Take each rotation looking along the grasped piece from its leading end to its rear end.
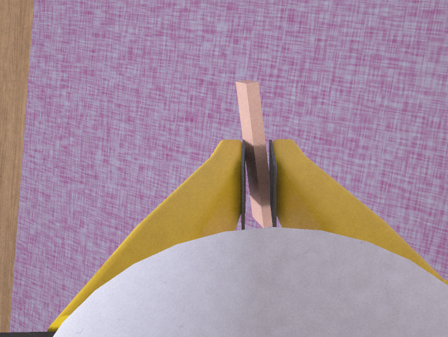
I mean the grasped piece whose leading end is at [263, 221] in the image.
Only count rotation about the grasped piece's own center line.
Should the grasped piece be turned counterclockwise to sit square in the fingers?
yes

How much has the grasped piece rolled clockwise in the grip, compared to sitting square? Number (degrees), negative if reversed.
18
